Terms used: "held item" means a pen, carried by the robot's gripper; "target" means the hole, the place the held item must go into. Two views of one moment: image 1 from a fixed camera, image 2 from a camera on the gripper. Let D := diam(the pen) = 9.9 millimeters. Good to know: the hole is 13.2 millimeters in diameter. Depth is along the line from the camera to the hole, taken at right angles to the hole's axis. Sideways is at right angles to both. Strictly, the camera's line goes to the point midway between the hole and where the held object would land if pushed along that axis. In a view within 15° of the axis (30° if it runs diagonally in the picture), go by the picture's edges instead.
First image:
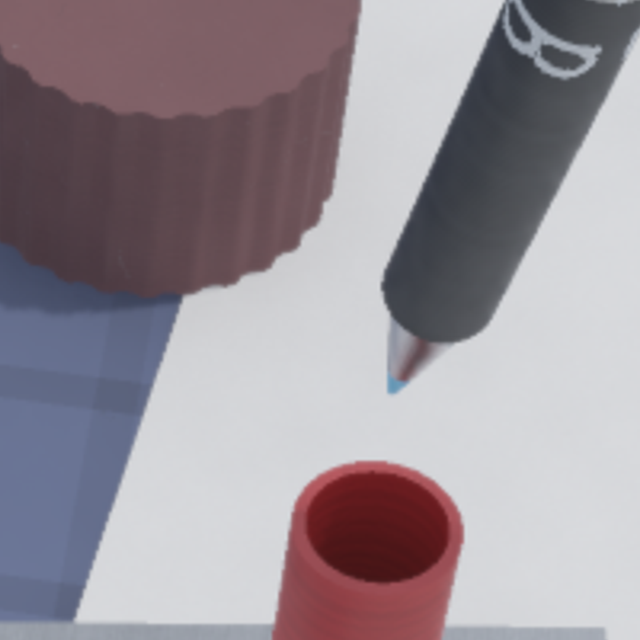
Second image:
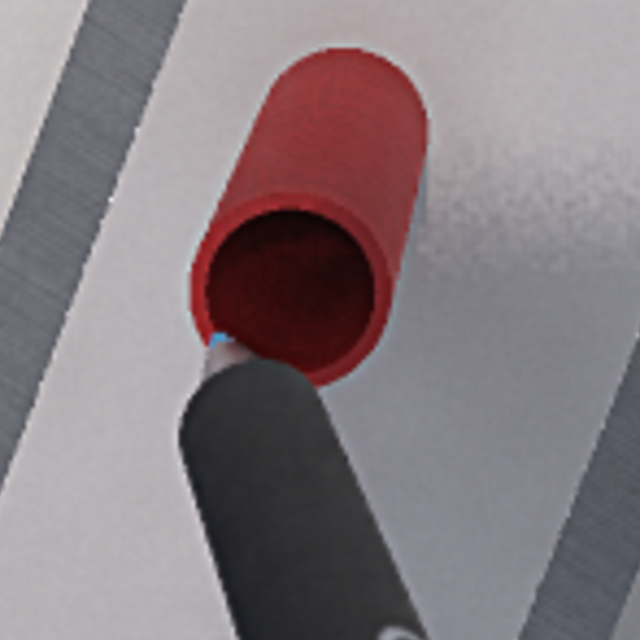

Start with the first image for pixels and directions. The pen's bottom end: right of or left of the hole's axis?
left

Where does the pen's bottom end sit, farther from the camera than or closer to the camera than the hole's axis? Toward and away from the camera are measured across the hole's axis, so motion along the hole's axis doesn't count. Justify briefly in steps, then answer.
The first image: leading end at (392, 390), hole at (377, 526)
The second image: leading end at (217, 338), hole at (290, 292)
Let g be the gap along the axis, d the offset away from the first image's camera, and s the offset to the right in the first image
s ≈ -1.0 mm
In the first image it looks 12.1 mm out along the axis: 0.64 g + 0.77 d = 12.1
In the second image it looks -3.9 mm across the axis (right is positive): -0.97 d + 0.26 s = -3.9
Solving: g = 14.4 mm, d = 3.8 mm
Answer: farther

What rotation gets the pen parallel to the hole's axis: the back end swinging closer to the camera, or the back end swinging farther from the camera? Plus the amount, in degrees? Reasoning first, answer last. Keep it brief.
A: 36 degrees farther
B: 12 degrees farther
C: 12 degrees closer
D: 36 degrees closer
If it were straight, the pen would be seen about 42° from end-on
It's seen about 30° from end-on
Its back end leans 42 - 30 = 12° closer to the camera, so its leading end points farther from the camera
Answer: B
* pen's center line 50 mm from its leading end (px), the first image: (536, 89)
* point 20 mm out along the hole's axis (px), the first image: (405, 381)
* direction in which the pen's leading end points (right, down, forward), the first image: [-0.05, 0.35, 0.93]
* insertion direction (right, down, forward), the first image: [0.02, 0.57, 0.82]
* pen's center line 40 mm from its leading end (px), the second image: (303, 564)
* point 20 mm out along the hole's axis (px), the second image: (260, 383)
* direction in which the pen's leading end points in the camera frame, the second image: [-0.27, -0.10, 0.96]
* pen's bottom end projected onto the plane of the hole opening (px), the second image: (242, 275)
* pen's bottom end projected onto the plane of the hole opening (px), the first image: (372, 493)
